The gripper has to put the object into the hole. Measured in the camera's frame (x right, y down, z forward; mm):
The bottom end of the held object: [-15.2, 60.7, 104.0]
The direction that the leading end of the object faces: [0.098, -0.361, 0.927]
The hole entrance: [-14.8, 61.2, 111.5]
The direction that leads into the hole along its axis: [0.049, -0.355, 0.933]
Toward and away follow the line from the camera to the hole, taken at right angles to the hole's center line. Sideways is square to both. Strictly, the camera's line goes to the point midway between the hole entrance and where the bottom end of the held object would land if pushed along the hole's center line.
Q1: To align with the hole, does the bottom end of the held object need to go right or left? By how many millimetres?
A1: Right, 0.6 mm

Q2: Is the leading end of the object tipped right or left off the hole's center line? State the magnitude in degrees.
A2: Right, 3°

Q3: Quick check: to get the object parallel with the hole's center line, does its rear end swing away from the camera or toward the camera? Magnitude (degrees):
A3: Toward, 1°

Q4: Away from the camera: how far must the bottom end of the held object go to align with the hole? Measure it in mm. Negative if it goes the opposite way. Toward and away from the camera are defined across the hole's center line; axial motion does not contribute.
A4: 3.1
